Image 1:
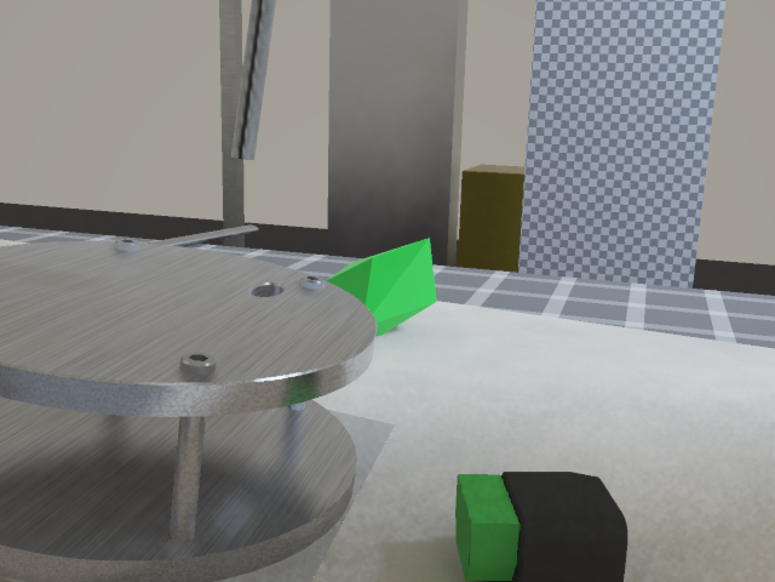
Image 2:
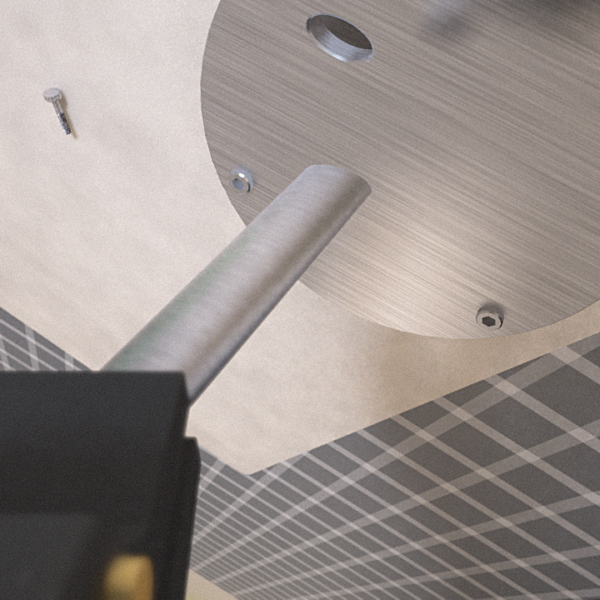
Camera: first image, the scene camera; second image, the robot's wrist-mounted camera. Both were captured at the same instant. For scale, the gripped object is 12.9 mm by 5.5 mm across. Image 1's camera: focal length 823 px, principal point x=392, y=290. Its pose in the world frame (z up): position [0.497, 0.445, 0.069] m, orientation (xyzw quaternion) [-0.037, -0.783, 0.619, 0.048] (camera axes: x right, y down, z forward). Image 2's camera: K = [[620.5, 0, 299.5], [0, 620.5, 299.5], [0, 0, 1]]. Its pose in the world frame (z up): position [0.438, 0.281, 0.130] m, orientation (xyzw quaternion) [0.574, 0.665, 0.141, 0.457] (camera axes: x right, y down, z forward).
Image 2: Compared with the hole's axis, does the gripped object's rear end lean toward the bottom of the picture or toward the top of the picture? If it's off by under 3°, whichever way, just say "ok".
ok

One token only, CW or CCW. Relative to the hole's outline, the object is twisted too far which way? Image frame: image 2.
CCW

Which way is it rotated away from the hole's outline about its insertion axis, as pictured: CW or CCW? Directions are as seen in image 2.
CCW

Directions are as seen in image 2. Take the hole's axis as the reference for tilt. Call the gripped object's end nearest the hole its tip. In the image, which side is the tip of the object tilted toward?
Right

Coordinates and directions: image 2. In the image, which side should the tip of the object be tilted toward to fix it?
Left

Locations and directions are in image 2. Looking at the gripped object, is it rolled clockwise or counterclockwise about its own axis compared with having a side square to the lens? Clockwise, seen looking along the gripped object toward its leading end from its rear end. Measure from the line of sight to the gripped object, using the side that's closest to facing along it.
Counterclockwise

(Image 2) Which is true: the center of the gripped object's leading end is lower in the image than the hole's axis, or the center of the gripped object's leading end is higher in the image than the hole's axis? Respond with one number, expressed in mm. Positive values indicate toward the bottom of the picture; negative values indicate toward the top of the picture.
8.8
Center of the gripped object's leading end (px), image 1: x=242, y=158
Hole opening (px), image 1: x=267, y=289
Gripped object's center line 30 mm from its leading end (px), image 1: x=260, y=28
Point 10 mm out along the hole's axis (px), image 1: x=271, y=253
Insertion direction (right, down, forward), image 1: [-0.15, 0.96, 0.25]
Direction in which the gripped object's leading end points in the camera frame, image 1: [-0.17, 0.97, 0.17]
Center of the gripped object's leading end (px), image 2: x=337, y=181
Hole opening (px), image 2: x=339, y=38
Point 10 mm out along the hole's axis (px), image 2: x=320, y=58
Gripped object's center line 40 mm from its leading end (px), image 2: x=202, y=326
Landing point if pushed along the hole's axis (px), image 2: x=401, y=92
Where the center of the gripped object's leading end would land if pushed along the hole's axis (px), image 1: x=228, y=300

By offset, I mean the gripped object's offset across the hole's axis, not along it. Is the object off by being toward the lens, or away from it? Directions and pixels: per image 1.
Toward the lens, 13.9 mm.

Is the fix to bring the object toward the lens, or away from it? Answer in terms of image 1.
Away from the lens, 13.9 mm.
